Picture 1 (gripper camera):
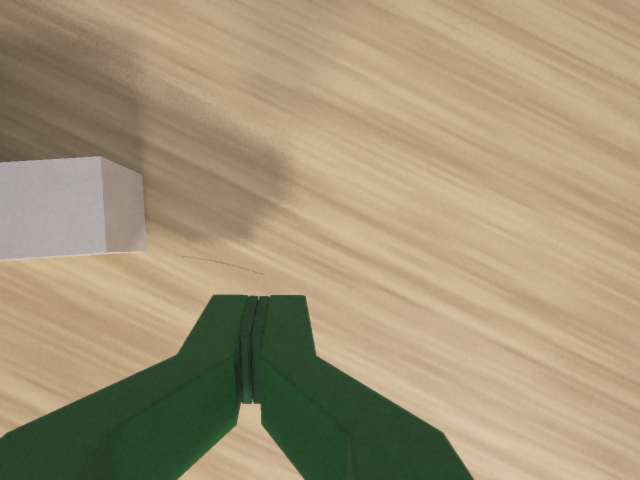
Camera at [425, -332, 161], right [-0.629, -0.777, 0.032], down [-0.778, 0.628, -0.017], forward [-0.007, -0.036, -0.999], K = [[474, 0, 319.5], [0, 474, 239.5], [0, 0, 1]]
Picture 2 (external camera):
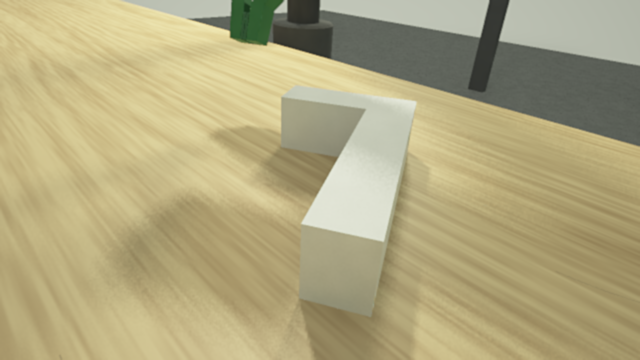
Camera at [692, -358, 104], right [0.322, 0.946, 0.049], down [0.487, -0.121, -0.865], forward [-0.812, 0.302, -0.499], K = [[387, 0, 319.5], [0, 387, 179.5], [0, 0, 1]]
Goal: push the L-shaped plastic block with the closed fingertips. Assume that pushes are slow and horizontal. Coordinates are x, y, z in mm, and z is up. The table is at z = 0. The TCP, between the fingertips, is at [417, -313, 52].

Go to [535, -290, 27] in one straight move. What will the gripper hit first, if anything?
The L-shaped plastic block
